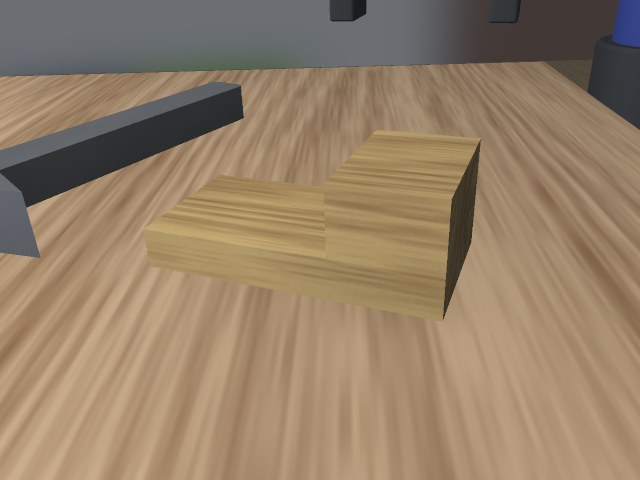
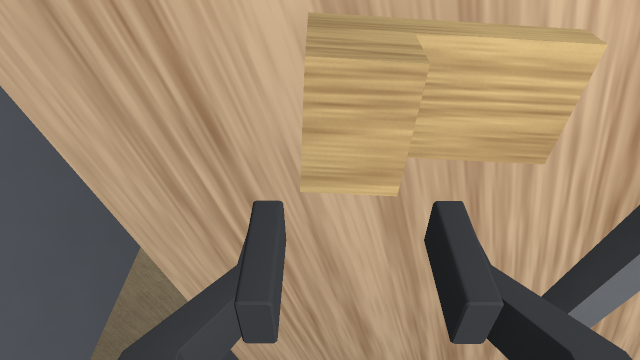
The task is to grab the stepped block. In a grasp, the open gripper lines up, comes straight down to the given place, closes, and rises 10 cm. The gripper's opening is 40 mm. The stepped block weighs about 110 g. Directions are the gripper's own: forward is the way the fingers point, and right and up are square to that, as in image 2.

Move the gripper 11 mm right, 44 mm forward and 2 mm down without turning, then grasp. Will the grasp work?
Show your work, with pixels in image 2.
Open fingertips: [323, 139] and [432, 139]
Their height above the table: 49 mm
Way in: clear.
Between the pads: nothing. They close 4 mm short of it.
Answer: No.
